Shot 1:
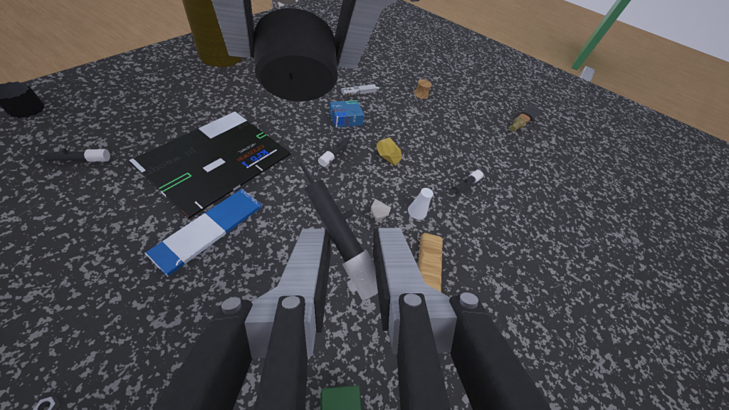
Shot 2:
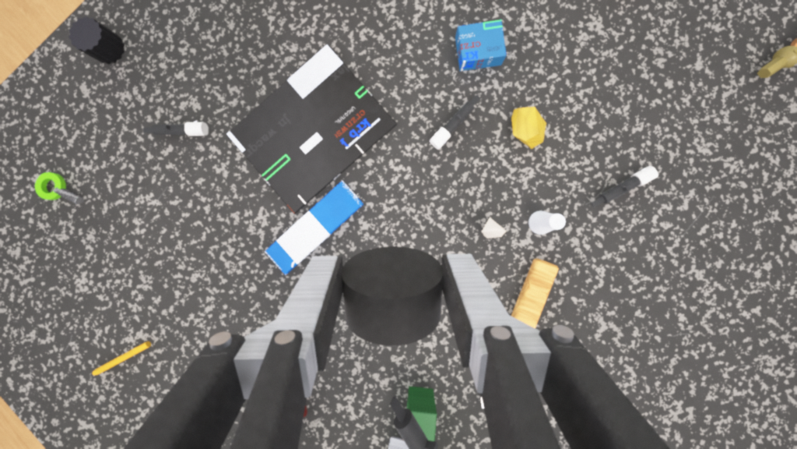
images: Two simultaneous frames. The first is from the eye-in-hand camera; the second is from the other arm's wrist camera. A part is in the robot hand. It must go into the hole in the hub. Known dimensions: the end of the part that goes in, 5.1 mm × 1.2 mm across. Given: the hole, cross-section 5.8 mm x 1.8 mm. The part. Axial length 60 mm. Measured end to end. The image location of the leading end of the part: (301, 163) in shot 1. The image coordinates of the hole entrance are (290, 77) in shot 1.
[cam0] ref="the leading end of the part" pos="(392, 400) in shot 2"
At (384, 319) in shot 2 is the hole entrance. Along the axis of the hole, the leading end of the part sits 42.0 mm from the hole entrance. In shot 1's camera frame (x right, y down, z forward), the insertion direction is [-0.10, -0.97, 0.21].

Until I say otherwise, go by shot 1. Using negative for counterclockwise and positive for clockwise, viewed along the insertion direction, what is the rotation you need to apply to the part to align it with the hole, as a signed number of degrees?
+12°
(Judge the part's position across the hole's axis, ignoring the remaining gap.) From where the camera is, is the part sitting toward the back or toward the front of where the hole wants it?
front
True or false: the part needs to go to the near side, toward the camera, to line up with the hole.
False
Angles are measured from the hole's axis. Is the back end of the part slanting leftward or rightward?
It slants rightward.
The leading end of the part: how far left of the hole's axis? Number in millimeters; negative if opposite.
-3
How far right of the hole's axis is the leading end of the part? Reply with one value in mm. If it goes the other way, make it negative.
3
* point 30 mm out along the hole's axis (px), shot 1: (293, 138)
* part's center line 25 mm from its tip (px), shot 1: (330, 214)
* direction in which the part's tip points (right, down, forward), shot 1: [-0.50, -0.85, 0.13]
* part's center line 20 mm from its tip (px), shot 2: (411, 431)
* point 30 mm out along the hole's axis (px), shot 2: (386, 376)
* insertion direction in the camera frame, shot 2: [-0.01, -0.92, -0.38]
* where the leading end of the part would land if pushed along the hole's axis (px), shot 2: (390, 322)
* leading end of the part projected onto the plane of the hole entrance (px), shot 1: (296, 74)
